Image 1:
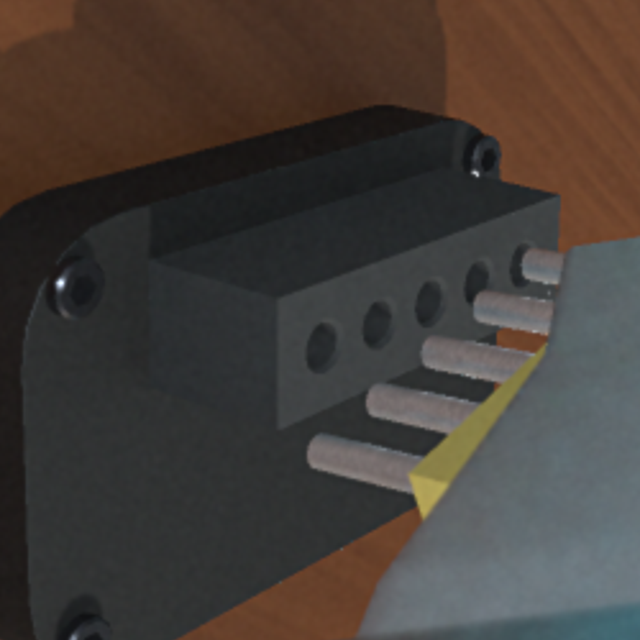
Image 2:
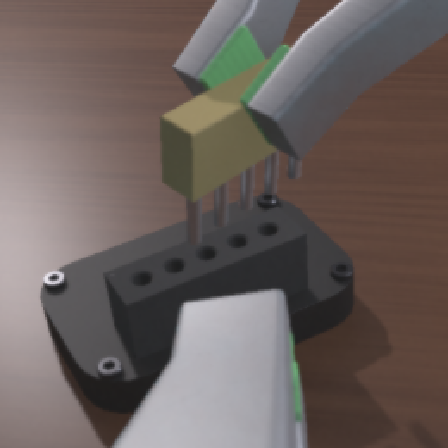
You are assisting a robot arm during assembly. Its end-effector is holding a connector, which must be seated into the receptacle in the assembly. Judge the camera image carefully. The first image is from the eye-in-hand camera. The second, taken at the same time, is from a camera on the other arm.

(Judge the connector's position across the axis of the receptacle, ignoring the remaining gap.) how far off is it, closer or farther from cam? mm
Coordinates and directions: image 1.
closer, 9.8 mm
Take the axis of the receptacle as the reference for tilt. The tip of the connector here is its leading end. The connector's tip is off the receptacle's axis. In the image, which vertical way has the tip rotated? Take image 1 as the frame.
Down
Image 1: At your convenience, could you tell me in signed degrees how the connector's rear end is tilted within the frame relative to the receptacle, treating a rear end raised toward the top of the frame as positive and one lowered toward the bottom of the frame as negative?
+4.1°
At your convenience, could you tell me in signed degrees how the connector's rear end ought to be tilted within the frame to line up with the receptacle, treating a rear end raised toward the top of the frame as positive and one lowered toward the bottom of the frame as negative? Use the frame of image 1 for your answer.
-4.1°
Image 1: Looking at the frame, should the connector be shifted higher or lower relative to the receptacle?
Higher
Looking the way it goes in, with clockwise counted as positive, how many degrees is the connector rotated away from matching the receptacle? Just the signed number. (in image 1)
-17.5
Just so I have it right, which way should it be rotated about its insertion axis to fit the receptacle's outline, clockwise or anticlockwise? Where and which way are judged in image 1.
Clockwise
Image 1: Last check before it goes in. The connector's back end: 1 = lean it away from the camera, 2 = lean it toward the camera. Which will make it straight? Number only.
1
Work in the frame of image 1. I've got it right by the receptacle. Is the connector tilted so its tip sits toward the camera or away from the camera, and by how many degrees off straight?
Tip away from the camera, 5.0°
